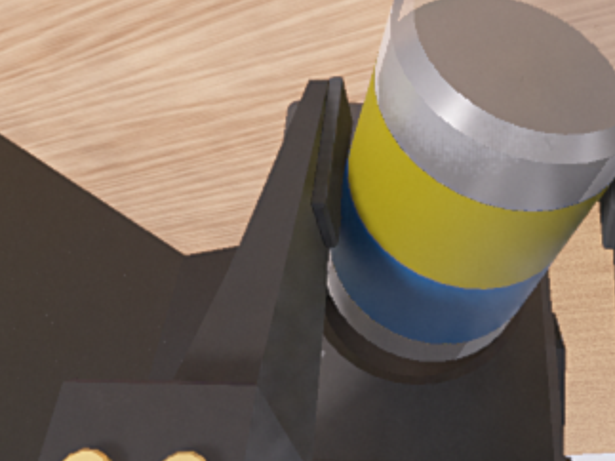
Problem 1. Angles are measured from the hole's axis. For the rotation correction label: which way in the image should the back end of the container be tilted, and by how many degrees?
Left, 9°

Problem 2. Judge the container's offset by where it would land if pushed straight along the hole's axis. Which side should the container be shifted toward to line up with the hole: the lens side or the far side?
the far side

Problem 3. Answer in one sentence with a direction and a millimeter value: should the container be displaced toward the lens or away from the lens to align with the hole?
It should be displaced 3.2 mm away from the lens.
